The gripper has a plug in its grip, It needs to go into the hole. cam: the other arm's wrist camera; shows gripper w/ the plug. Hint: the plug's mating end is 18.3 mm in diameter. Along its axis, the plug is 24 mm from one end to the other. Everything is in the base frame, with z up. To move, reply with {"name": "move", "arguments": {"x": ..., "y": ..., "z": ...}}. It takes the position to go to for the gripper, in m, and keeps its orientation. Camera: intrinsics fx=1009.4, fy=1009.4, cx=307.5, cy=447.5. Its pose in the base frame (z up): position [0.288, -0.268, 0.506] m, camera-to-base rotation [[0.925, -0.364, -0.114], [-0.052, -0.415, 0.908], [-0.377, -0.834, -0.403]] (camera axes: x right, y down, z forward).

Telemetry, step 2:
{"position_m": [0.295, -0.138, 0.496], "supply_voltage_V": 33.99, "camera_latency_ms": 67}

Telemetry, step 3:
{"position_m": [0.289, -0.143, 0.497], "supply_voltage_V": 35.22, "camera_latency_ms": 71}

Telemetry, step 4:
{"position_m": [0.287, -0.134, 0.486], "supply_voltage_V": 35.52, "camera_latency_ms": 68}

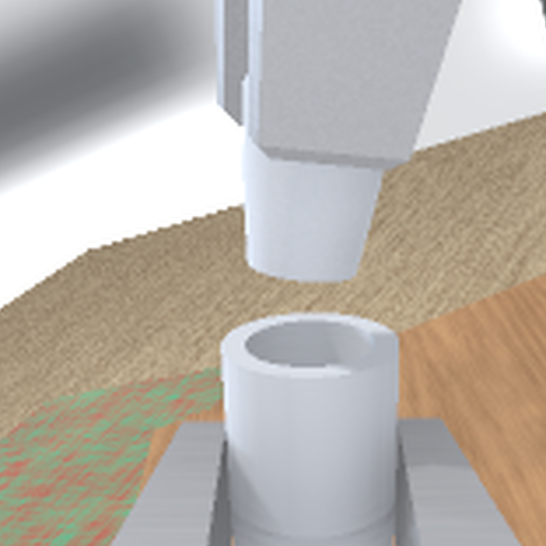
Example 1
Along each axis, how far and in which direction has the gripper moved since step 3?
[-0.002, 0.009, -0.011]

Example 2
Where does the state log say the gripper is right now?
[0.287, -0.134, 0.486]
